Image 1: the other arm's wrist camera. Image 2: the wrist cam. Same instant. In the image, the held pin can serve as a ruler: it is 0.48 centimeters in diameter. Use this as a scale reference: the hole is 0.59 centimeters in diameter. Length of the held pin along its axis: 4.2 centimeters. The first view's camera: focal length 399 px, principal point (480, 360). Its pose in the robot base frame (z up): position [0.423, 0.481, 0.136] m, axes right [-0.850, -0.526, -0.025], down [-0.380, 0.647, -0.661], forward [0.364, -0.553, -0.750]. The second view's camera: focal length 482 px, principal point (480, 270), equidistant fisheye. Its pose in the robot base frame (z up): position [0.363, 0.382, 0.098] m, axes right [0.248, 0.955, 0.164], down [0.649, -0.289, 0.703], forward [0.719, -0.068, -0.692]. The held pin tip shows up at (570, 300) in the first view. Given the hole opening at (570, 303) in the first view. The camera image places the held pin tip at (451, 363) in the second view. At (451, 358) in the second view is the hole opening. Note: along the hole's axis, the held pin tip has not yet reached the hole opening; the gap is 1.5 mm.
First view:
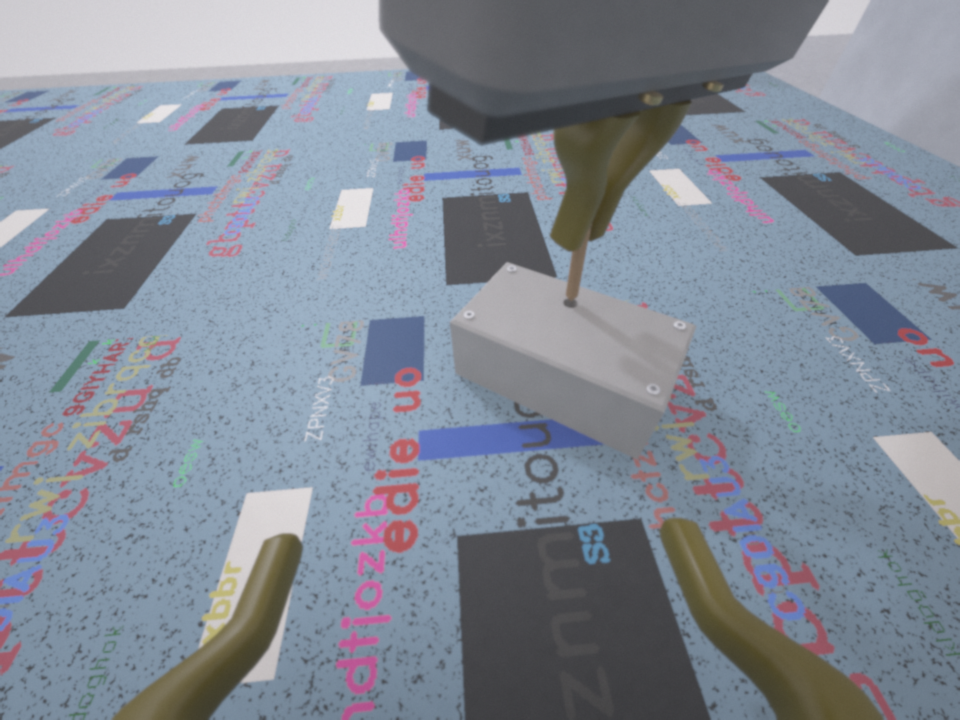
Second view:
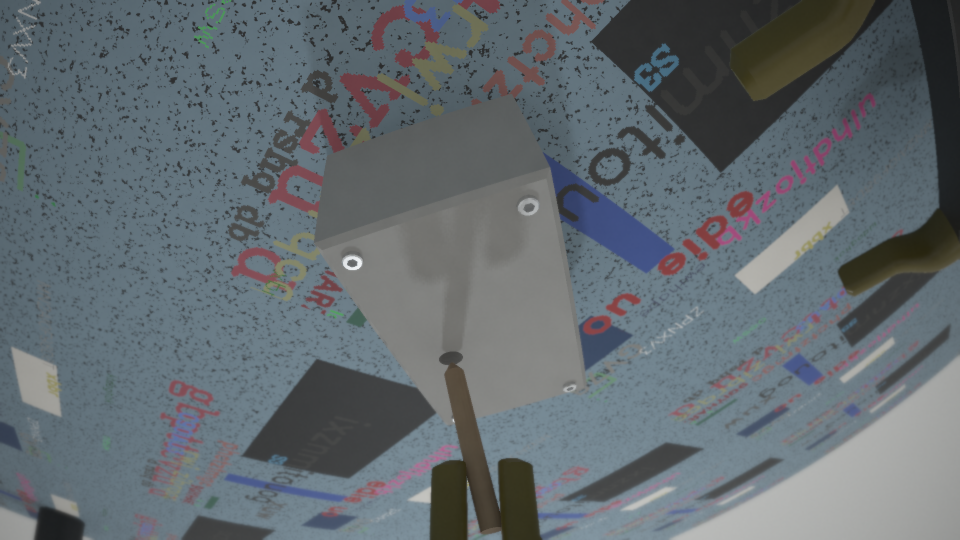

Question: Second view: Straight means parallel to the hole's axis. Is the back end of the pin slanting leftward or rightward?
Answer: It slants rightward.
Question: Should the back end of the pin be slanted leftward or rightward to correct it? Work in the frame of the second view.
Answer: It should be slanted leftward.
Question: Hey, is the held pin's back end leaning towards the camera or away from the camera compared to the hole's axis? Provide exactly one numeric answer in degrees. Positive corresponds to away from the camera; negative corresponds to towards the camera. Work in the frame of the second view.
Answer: -1
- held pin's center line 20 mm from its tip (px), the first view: (578, 257)
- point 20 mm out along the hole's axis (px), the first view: (578, 259)
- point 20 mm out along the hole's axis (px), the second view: (462, 432)
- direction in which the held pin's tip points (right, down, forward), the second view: [-0.22, -0.68, 0.70]
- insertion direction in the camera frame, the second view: [-0.16, -0.70, 0.69]
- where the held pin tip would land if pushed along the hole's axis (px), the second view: (451, 358)
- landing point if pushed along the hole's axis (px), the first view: (570, 302)
